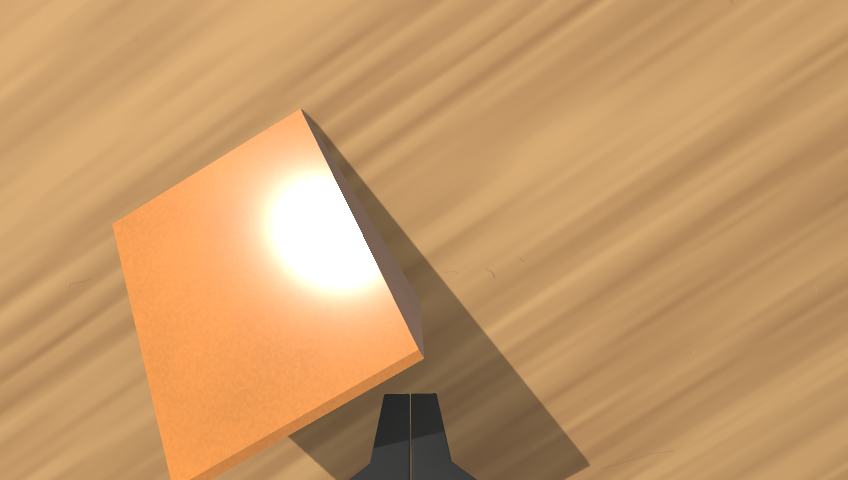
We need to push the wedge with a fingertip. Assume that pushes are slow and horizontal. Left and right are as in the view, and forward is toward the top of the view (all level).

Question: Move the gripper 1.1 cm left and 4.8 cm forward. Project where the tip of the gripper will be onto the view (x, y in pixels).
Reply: (360, 207)

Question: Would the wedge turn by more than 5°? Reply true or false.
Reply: true
